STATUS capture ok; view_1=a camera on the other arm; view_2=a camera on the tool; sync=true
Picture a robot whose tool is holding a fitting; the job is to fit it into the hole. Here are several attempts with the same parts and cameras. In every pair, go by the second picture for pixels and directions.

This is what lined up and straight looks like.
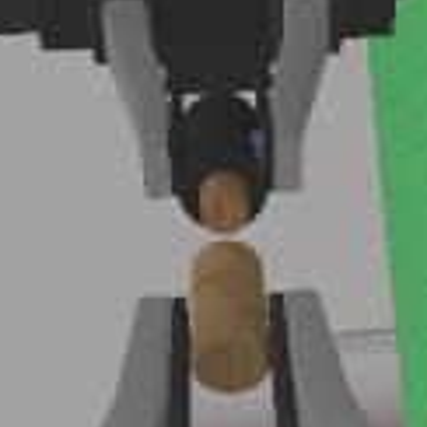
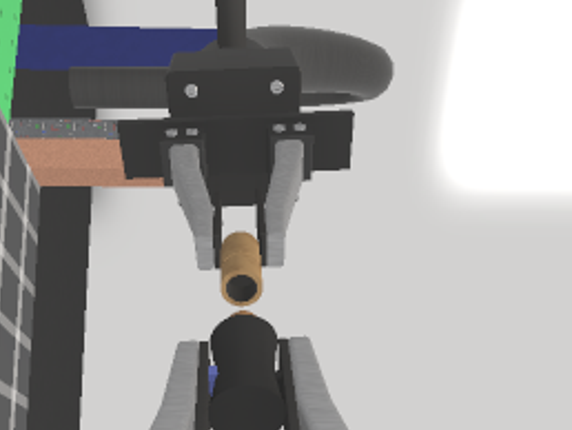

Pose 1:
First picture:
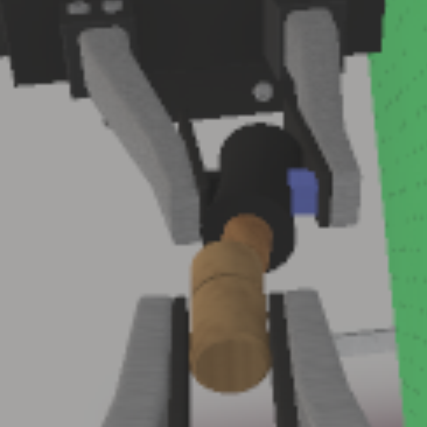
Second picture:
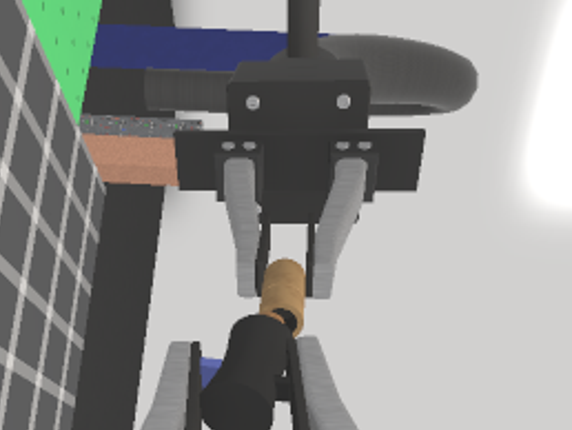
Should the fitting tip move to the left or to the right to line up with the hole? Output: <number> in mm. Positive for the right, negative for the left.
2.6
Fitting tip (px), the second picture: (269, 324)

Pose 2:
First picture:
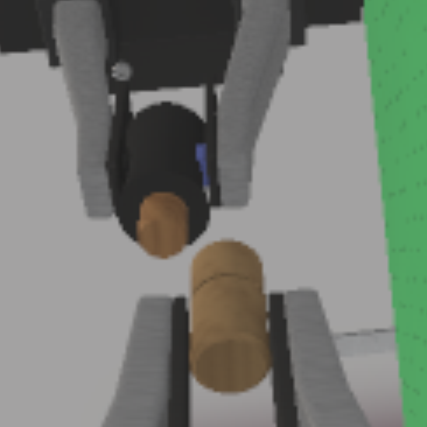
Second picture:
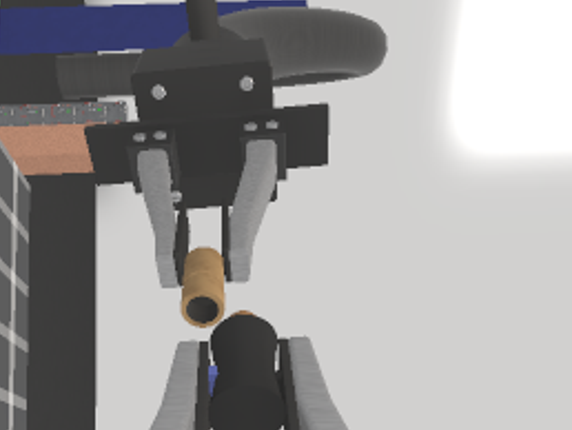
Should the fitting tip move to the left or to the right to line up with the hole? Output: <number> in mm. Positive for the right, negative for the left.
-10.4
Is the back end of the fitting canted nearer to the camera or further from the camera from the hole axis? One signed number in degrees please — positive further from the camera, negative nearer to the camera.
-2
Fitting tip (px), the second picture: (243, 323)

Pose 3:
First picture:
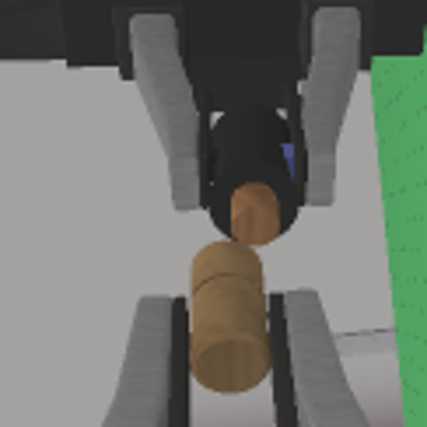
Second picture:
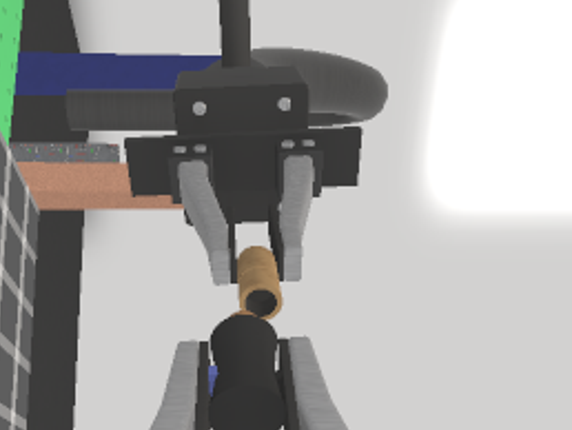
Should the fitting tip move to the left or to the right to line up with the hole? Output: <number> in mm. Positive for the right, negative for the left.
5.1
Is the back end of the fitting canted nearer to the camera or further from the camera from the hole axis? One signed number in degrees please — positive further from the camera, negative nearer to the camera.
2
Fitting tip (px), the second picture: (243, 323)

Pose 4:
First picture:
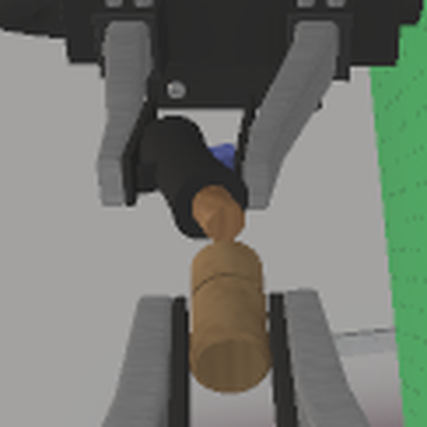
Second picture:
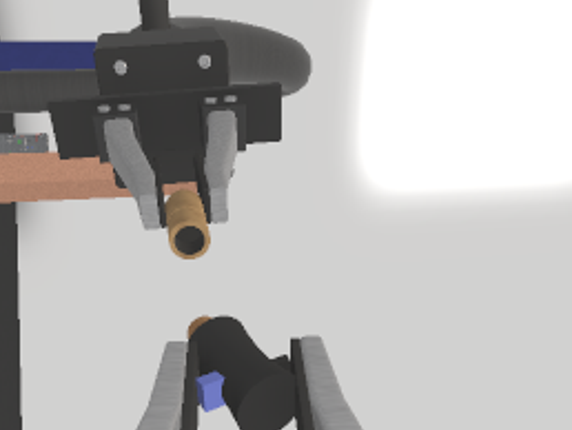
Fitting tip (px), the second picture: (201, 330)
